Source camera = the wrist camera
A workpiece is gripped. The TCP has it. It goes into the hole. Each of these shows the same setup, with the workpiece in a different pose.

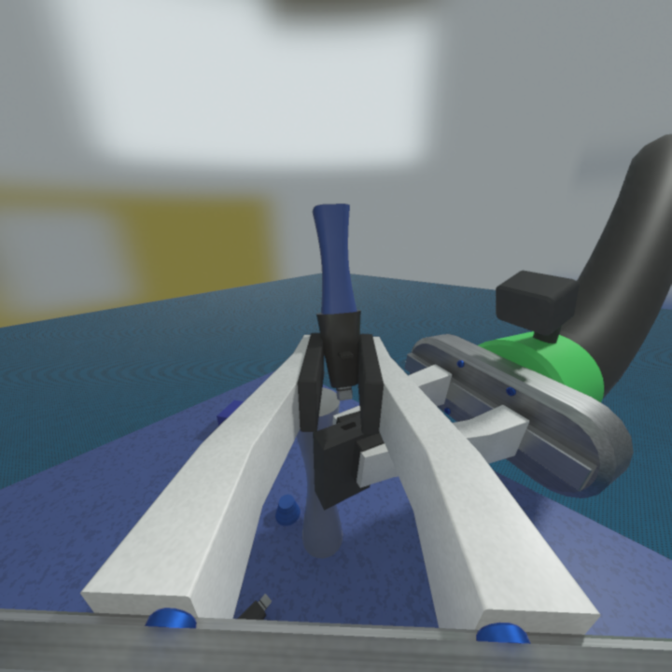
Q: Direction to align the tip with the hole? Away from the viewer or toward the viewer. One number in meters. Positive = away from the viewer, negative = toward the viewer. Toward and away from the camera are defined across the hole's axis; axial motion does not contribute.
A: 0.000
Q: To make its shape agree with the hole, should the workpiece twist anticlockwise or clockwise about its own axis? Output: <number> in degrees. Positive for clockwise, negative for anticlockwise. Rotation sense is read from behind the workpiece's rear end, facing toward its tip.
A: -17.0
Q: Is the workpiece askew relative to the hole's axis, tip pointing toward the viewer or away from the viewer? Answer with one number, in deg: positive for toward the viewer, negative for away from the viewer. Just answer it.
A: +14.7
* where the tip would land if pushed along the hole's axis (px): (344,425)
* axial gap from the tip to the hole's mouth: 0.015 m

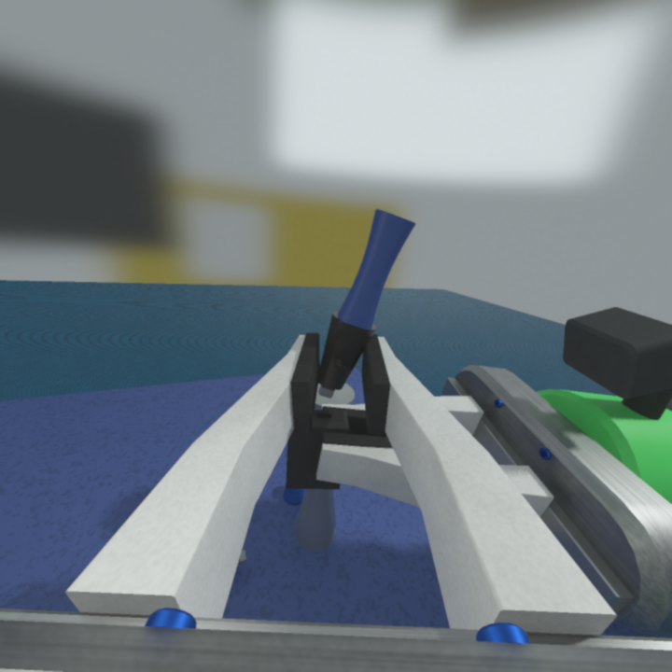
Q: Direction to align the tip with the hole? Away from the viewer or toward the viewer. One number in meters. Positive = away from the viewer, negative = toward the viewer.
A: -0.004
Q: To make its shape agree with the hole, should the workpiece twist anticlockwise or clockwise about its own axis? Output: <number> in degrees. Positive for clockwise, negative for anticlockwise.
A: -5.0
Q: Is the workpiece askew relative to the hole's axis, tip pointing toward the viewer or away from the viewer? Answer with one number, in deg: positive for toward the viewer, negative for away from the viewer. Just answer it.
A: +1.3
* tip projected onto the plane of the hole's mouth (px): (323,409)
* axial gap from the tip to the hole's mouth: 0.008 m

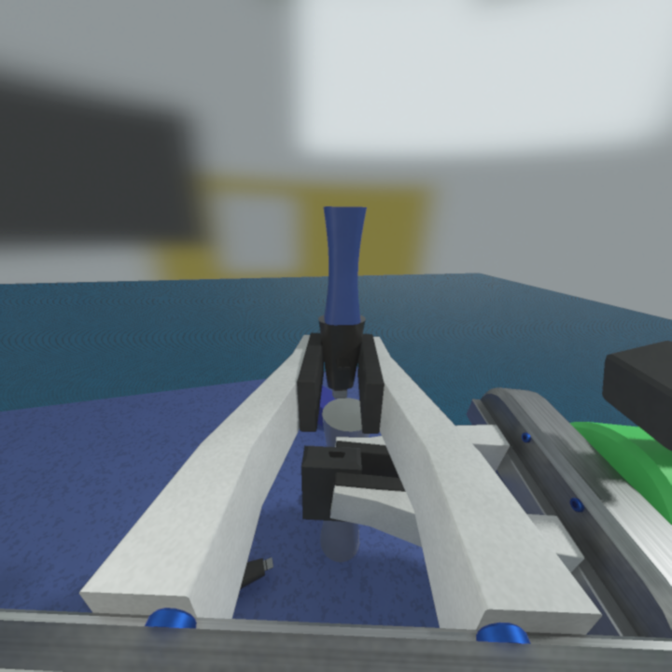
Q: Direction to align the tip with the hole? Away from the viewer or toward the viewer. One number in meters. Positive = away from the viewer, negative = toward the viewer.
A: -0.013
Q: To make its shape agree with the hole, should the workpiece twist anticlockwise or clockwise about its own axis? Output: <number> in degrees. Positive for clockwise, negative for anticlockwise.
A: +6.8
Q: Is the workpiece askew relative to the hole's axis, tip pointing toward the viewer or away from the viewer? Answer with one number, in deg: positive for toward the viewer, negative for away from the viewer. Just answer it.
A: +2.4
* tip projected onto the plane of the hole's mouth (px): (338,432)
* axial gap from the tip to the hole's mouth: 0.023 m

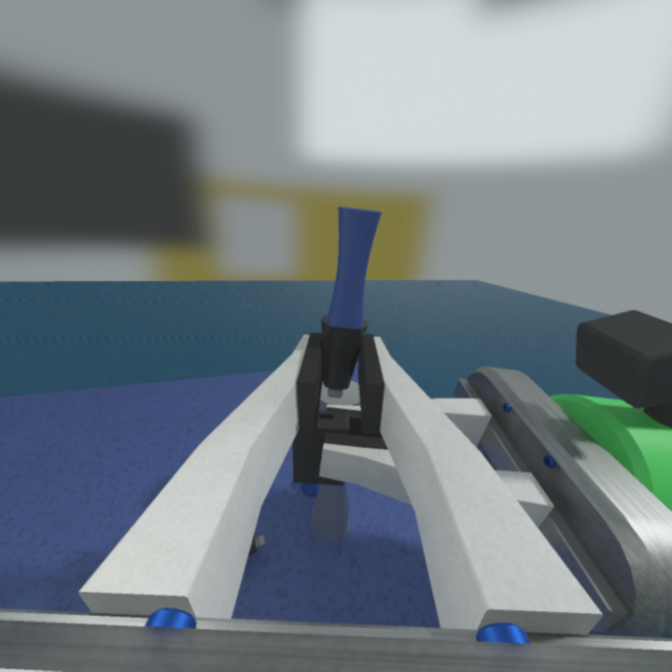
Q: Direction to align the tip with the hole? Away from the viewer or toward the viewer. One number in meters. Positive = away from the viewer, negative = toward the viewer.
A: -0.001
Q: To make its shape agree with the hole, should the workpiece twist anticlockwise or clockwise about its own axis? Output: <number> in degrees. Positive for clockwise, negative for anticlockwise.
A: 0.0
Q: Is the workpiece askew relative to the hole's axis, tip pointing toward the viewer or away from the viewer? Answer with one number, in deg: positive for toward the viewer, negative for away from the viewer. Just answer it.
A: -1.5
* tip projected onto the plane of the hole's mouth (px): (333,416)
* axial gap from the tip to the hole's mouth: 0.012 m

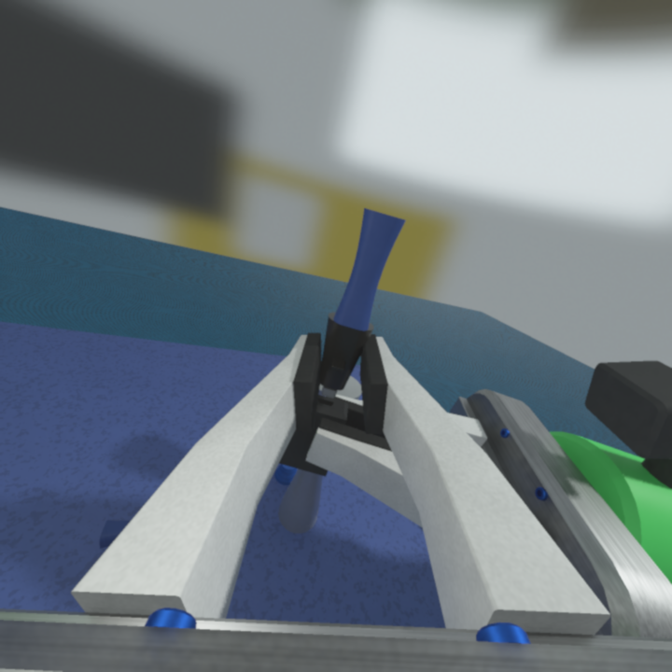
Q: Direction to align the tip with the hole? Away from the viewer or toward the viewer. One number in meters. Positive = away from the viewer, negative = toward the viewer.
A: 0.000
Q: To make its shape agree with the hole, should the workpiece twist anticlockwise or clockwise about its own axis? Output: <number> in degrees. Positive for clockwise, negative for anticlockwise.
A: 0.0
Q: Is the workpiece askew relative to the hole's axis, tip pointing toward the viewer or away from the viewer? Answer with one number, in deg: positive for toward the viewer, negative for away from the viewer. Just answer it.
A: +0.1
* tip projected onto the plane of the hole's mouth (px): (325,402)
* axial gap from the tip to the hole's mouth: 0.004 m

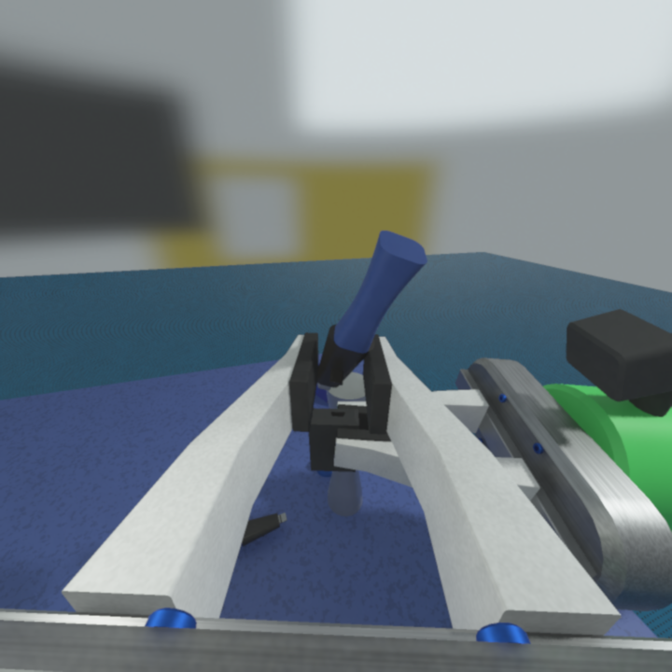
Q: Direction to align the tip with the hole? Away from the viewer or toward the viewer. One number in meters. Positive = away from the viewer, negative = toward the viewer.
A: +0.004
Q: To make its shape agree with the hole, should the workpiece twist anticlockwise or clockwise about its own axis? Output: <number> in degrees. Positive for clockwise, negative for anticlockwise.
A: 0.0
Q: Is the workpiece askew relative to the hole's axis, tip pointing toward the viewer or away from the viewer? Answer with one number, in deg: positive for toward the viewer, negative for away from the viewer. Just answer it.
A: -18.2
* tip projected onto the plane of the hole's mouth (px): (324,419)
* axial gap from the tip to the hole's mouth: 0.022 m

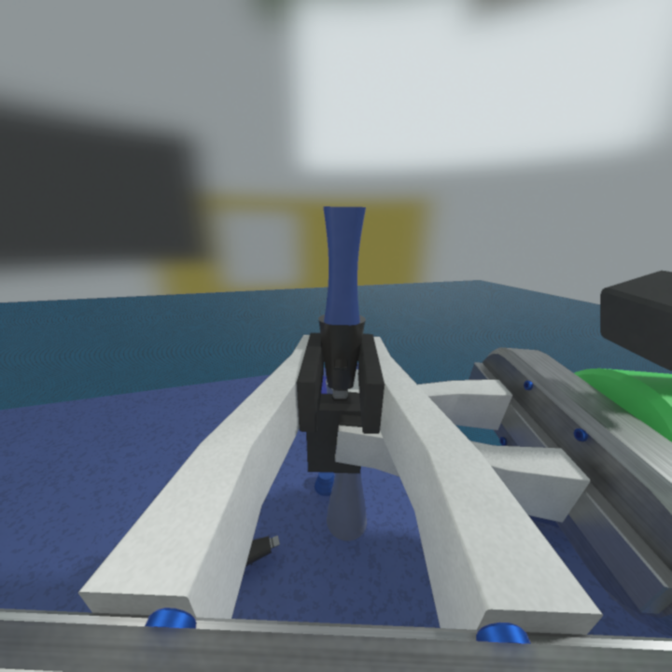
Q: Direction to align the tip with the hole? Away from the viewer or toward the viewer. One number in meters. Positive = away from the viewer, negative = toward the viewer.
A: 0.000
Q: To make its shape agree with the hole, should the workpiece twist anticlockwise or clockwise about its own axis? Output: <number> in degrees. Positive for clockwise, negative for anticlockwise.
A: 0.0
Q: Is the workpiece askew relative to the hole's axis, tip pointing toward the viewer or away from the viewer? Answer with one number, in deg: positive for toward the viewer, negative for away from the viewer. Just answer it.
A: 0.0
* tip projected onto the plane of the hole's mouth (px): (340,399)
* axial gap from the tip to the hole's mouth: 0.001 m

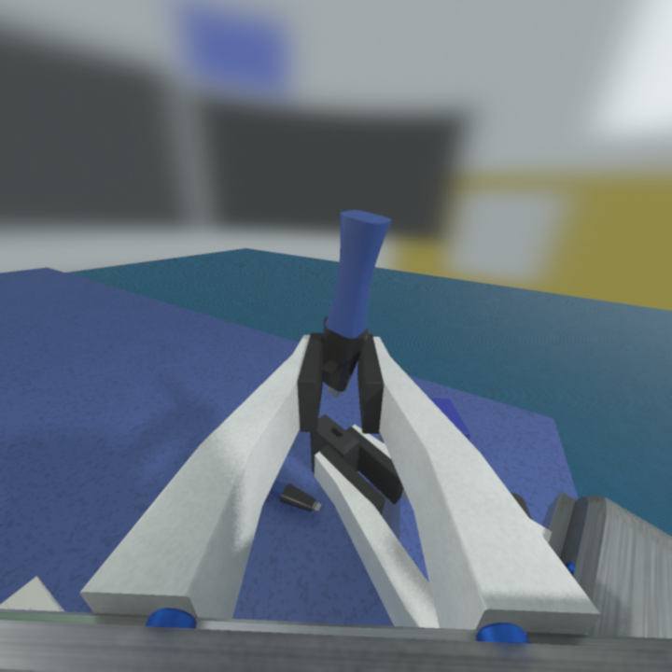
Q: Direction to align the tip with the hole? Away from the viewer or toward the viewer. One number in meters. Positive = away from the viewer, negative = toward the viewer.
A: +0.001
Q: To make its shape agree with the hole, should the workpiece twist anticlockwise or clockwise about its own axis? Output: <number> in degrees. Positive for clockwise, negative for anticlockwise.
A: +13.0
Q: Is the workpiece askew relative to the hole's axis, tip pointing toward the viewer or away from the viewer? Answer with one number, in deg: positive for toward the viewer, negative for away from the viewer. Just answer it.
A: -7.1
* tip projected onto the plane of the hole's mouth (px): (333,434)
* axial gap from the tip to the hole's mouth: 0.027 m
